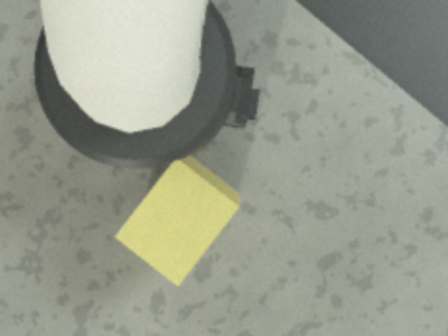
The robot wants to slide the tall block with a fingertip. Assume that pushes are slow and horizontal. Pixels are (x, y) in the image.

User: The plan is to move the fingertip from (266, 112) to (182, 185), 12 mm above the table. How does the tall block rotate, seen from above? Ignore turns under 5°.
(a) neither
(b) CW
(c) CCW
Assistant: c
